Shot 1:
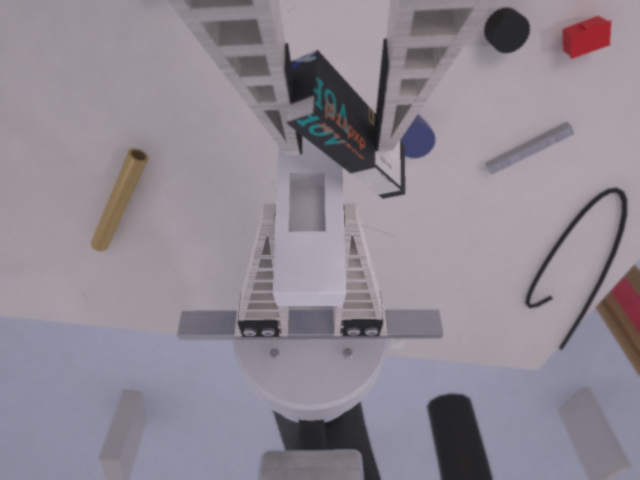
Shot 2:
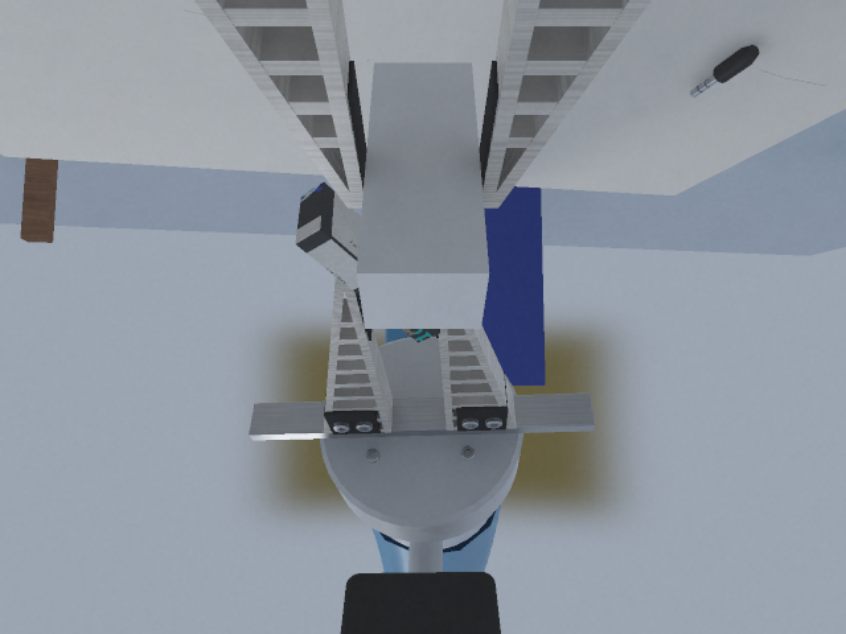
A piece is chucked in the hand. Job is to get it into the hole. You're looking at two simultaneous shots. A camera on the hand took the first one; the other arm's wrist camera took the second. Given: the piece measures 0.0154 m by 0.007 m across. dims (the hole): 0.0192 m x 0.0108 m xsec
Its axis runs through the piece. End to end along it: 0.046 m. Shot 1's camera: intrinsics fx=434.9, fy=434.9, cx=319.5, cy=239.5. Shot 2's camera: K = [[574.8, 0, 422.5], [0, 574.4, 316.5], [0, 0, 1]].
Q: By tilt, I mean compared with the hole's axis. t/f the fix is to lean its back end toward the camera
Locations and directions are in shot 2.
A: false
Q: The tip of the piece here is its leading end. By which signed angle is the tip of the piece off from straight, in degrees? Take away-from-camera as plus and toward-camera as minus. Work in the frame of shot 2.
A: +7°
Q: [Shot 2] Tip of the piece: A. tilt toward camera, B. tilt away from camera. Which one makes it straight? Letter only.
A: A
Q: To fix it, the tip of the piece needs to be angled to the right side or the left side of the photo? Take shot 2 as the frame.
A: It needs to be angled to the right side.
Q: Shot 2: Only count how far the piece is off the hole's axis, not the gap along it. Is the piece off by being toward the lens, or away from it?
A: Away from the lens, 10 mm.
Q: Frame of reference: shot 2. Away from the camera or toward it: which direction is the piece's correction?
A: Toward the camera.
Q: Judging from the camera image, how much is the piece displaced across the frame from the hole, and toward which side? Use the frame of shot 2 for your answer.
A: 24 mm toward the left
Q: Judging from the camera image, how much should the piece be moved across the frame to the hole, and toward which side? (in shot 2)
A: 24 mm toward the right
